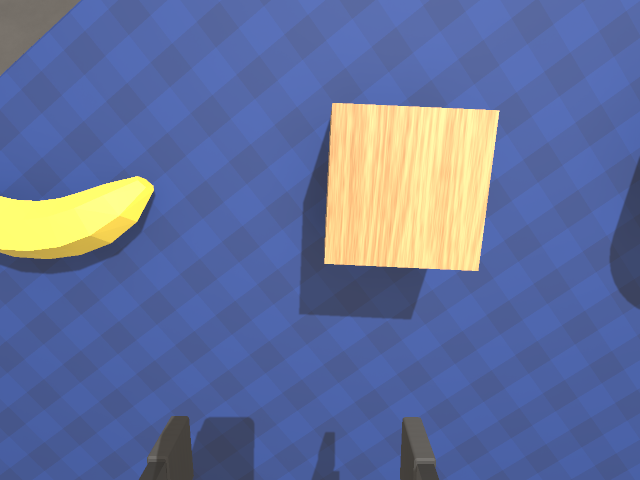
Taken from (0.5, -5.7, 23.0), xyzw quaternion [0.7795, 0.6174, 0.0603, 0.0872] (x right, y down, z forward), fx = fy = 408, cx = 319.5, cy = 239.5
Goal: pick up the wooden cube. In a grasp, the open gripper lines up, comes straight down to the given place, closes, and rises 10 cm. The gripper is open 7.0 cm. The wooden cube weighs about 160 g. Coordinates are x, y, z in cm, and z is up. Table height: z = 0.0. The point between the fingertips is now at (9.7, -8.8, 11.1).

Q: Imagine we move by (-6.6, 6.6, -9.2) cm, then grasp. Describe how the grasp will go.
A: A finger hits the wooden cube on the way in.

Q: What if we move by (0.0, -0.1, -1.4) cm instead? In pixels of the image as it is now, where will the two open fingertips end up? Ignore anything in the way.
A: (201, 420) and (390, 421)
